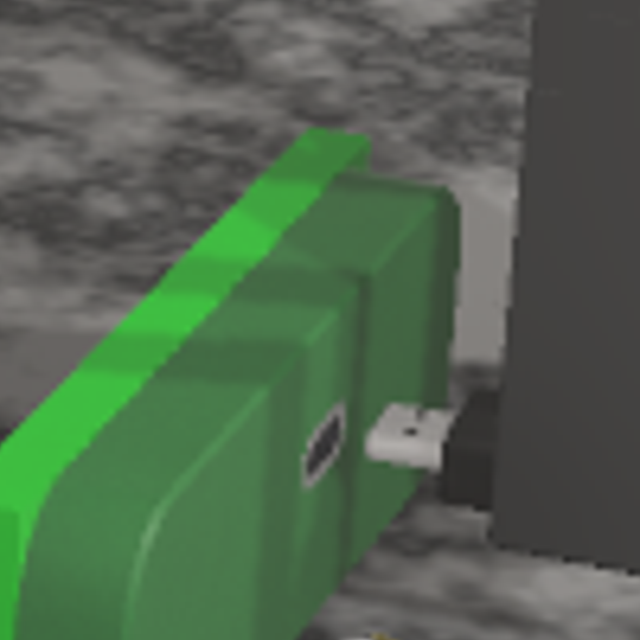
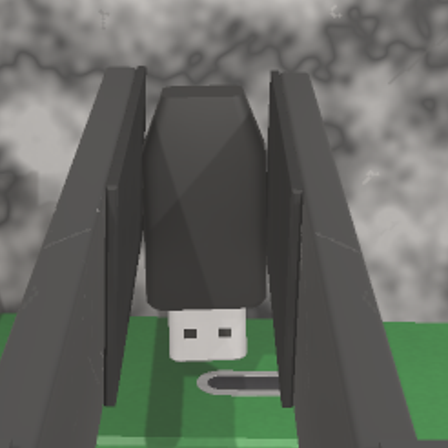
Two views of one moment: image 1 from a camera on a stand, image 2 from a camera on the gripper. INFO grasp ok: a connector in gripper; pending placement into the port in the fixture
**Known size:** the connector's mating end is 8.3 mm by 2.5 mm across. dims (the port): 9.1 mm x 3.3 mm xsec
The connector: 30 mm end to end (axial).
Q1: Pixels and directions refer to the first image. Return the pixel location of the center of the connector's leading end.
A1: (377, 430)
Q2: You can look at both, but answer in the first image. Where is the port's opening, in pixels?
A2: (323, 445)
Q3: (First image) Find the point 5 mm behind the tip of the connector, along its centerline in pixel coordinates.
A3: (434, 440)
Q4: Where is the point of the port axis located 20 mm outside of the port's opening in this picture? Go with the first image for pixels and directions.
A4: (552, 490)
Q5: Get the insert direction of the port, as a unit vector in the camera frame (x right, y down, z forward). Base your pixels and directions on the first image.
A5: [-0.90, -0.19, 0.40]
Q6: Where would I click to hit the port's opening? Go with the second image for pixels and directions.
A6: (248, 383)
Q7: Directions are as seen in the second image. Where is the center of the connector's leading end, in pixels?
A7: (208, 356)
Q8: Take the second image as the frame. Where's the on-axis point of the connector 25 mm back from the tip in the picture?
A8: (203, 135)
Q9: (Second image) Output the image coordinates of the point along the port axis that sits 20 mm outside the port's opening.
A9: (255, 210)
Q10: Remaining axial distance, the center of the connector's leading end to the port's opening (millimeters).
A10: 3 mm
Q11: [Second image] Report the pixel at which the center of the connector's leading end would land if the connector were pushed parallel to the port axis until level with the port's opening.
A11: (207, 384)
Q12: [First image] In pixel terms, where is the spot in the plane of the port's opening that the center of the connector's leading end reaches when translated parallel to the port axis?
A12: (340, 423)
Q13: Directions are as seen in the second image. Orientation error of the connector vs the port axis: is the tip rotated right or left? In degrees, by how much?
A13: right, 2.7 degrees
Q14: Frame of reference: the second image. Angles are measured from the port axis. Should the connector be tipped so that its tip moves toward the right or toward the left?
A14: Its tip should move toward the left.
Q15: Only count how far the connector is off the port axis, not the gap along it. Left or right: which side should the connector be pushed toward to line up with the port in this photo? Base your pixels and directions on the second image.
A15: right
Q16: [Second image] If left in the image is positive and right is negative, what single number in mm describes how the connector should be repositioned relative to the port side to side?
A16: -5 mm
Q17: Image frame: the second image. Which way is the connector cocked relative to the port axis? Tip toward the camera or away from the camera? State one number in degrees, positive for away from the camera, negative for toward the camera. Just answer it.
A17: 0.1
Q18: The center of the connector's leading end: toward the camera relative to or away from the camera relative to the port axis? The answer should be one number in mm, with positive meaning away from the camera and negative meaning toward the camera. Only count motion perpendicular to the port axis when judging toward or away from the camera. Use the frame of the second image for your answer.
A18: 0
